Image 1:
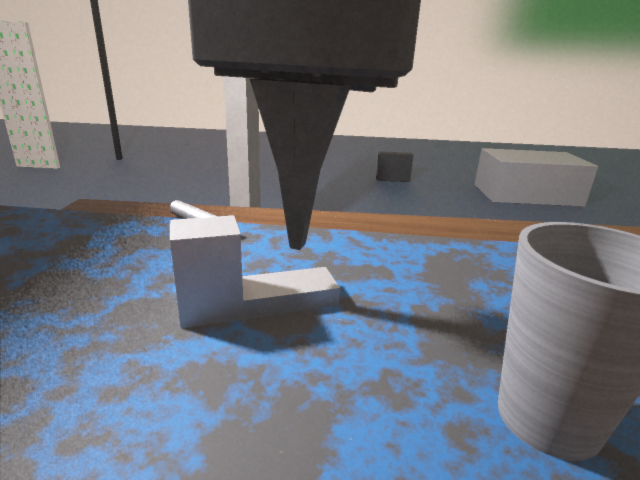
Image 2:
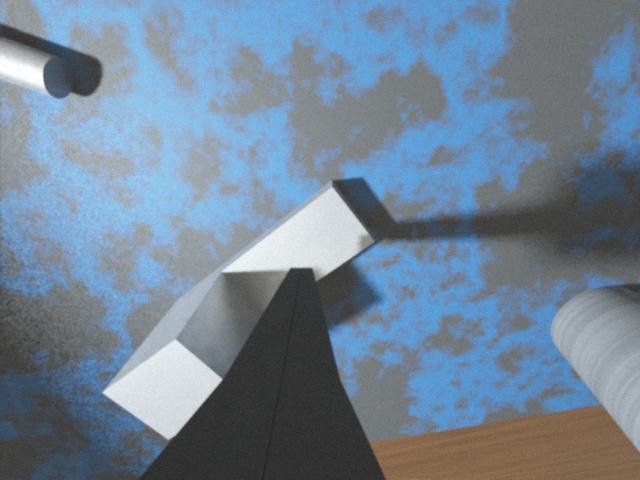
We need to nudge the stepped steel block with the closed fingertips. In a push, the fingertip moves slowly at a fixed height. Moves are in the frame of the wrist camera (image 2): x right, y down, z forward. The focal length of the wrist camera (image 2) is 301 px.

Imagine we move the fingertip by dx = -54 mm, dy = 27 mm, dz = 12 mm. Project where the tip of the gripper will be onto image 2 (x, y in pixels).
(186, 331)

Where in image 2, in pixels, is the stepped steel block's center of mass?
(230, 311)

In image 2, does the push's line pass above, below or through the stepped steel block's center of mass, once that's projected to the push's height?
Above it

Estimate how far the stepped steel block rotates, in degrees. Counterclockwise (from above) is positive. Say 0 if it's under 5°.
14

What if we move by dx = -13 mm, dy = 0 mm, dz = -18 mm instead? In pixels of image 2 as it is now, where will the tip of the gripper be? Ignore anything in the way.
(262, 283)

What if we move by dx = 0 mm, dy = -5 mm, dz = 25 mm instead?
(305, 261)
